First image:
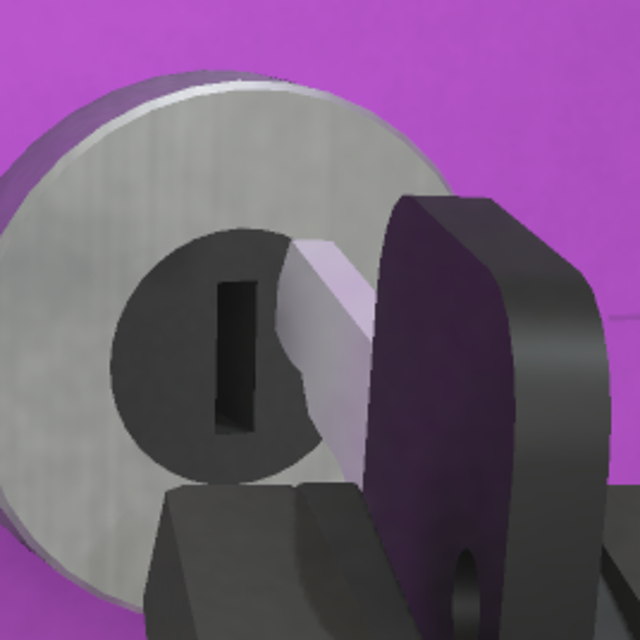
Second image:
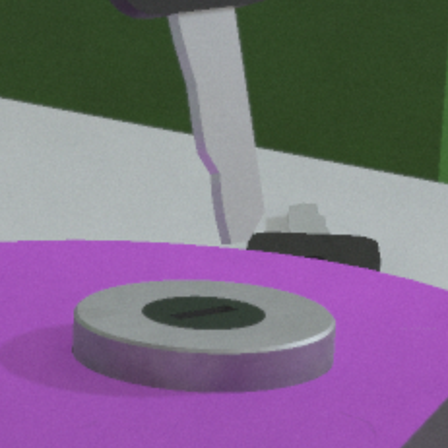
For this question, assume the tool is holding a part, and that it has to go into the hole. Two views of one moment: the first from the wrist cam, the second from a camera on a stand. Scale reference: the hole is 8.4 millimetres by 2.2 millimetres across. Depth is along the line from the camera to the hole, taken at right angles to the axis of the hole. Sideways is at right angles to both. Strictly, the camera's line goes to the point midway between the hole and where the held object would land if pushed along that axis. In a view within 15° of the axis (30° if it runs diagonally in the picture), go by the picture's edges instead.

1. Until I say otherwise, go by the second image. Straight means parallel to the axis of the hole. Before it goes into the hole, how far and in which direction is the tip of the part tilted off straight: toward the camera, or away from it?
13° toward the camera

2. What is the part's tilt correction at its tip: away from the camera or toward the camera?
The tip needs 13° away from the camera.

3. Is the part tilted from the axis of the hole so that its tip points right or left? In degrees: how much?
right, 11 deg

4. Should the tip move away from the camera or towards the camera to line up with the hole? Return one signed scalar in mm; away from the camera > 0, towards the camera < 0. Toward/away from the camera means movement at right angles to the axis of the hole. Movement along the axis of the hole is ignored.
-3.0

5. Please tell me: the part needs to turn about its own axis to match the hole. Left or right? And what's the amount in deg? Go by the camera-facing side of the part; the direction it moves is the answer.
right, 2 deg
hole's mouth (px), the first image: (235, 357)
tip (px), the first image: (296, 306)
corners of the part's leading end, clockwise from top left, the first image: (278, 282), (317, 283), (314, 330), (275, 329)
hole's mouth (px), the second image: (203, 312)
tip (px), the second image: (235, 242)
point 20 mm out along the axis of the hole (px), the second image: (211, 142)
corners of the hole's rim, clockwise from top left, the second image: (168, 315), (226, 305), (238, 310), (179, 320)
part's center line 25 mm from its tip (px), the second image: (202, 27)
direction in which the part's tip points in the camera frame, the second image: [0.16, 0.99, 0.04]
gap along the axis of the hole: 7.7 mm
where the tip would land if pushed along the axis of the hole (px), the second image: (232, 307)
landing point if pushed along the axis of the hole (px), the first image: (230, 277)

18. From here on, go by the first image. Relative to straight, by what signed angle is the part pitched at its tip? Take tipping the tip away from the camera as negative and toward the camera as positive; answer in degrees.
-15°
